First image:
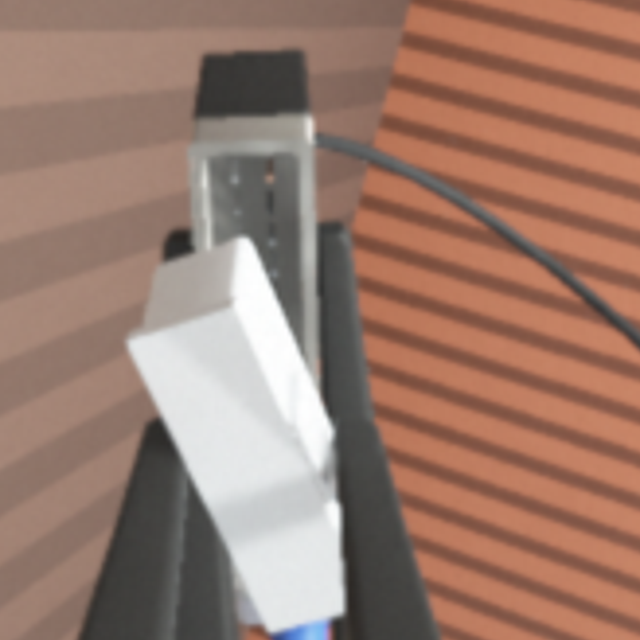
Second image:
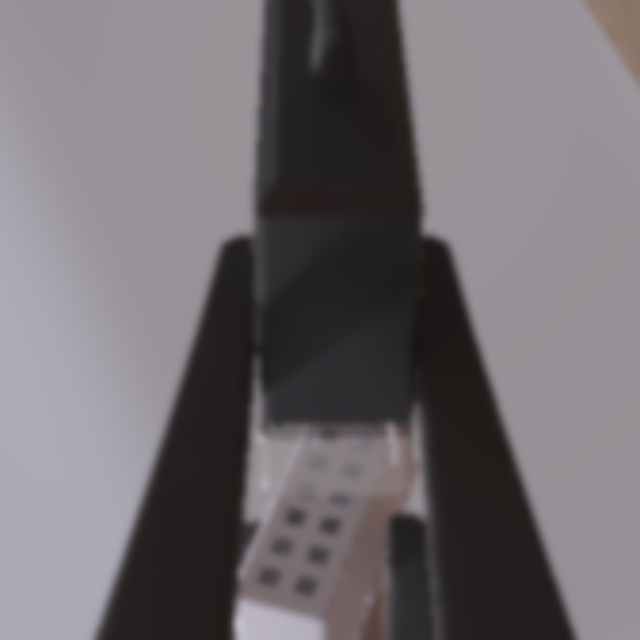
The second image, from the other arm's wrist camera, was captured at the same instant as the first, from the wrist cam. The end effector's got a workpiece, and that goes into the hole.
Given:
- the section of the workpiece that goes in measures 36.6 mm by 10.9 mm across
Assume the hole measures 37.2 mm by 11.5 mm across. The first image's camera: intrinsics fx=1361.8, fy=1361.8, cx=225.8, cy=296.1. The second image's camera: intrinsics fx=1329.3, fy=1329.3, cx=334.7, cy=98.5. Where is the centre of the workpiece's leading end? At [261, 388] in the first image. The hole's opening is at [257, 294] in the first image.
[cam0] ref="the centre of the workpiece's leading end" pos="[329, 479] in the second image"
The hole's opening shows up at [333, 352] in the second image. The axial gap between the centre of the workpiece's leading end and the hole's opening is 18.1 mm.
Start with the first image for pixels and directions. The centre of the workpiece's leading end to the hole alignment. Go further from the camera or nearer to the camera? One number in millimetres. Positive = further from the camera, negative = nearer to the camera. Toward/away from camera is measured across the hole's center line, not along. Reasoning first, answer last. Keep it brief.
The first image: leading end at [261, 388], hole at [257, 294]
The second image: leading end at [329, 479], hole at [333, 352]
Let g be the gap along the axis, d the offset away from the first image's camera, and s the offset to the right in the first image
s ≈ 0.7 mm
In the first image it looks 10.5 mm out along the axis: 0.46 g + 0.89 d = 10.5
In the second image it looks 14.8 mm out along the axis: 0.72 g + 0.69 d + 0.05 s = 14.8
Solving: g = 18.2 mm, d = 2.4 mm
Final answer: -2.4
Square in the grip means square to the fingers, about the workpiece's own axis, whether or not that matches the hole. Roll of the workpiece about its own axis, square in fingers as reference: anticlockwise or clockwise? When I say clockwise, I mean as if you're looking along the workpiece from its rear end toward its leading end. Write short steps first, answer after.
Across its leading end, its midline runs from [216, 402] to [306, 374]
Square in the fingers, that would run from [213, 387] to [309, 390]
So it's rolled about 22° anticlockwise
Final answer: Anticlockwise
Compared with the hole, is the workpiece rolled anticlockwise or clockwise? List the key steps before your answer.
Across its leading end, its midline runs from [216, 402] to [306, 374]
Matched to the hole, that would run from [213, 389] to [309, 388]
So it's rolled about 19° anticlockwise
Final answer: Anticlockwise
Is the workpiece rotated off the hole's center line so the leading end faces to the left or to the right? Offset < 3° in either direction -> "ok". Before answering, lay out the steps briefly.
Leading end at [261, 388]
10 mm back along its center line: [257, 437]
If it were straight, that would be at [260, 437]
The difference has a component of 3.3 px to the left
At about 9.44 px/mm, that's 3.3 / 9.44 = 0.3 mm
Its rear end leans asin(0.3 / 10) = 2° that way, so its leading end points to the right
Final answer: ok
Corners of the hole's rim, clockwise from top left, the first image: [201, 155], [299, 152], [307, 420], [218, 423]
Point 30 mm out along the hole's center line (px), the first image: [254, 427]
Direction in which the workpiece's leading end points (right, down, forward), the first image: [0.06, -0.46, 0.89]
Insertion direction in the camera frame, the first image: [0.03, -0.46, 0.89]
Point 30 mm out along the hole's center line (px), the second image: [333, 528]
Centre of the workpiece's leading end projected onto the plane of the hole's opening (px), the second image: [329, 368]
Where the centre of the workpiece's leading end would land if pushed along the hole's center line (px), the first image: [262, 313]
